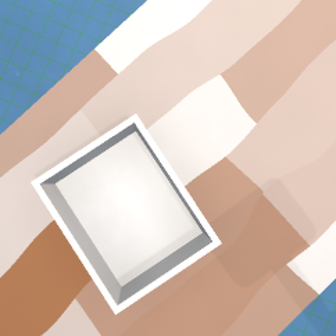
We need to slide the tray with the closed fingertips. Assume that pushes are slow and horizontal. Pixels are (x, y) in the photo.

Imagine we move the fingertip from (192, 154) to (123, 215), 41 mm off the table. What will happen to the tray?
It slides along with almost no turn.
